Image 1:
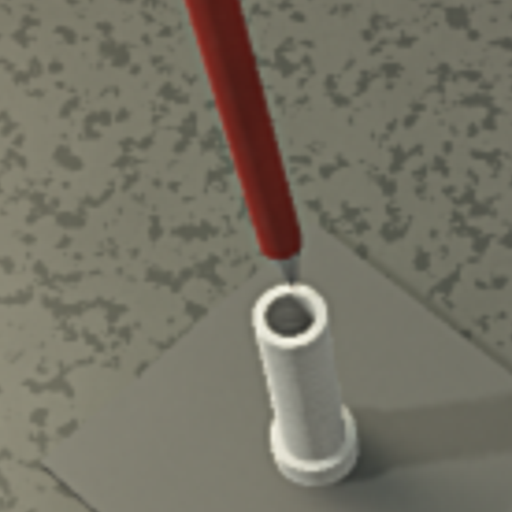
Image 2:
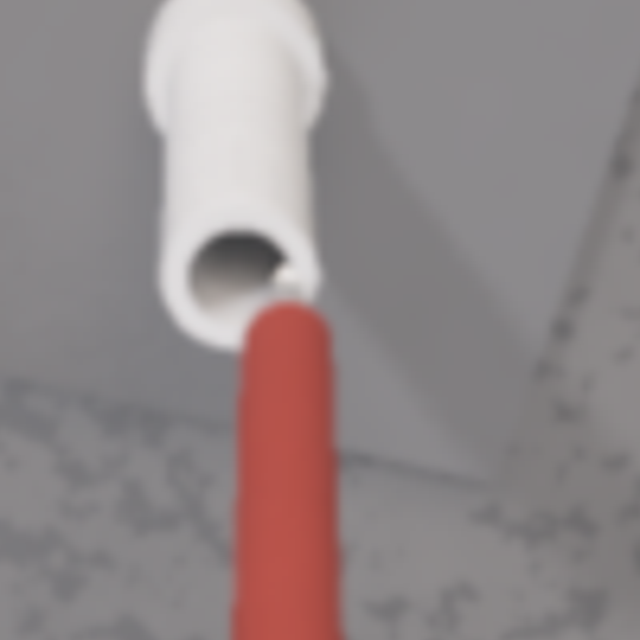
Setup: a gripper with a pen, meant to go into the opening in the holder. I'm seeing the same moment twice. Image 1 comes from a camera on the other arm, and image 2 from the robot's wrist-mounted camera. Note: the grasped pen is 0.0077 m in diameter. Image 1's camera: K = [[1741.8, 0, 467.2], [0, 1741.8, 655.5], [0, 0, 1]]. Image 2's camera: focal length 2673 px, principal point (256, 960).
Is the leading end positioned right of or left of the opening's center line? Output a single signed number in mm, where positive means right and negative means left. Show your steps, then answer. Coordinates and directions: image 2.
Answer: Leading end at (286, 271), opening at (239, 277)
Gap along the axis ≈ 1.1 mm
Pushed straight in, it lands at (286, 265)
Its miss has a component of 47.1 px right
Scale that way ≈ 11.56 px/mm
Offset = 47.1 / 11.56 = 4.1 mm
Answer: 4.1
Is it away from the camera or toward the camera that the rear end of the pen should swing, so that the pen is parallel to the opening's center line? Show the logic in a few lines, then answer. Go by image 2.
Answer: Leading end at (286, 271)
50 mm back along its center line: (287, 553)
If it were straight, that would be at (303, 586)
The difference has a component of 33.0 px toward the camera
At about 11.96 px/mm, that's 33.0 / 11.96 = 2.8 mm
Its rear end leans asin(2.8 / 50) = 3° that way, so its leading end points away from the camera
Answer: Away
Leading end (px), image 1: (295, 292)
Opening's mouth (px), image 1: (290, 315)
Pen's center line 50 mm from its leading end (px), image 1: (241, 103)
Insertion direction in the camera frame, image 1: [0.02, 0.39, 0.92]
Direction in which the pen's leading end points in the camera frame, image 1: [0.08, 0.39, 0.92]
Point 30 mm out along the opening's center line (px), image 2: (243, 452)
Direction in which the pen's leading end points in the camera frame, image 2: [0.01, -0.61, 0.80]
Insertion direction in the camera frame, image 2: [-0.02, -0.65, 0.76]
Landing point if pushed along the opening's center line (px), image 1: (296, 296)
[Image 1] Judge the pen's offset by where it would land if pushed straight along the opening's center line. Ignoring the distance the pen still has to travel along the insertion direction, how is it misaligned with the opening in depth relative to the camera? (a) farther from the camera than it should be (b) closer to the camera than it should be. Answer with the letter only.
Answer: a
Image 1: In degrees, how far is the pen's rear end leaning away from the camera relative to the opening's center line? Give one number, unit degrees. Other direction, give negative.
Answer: 1
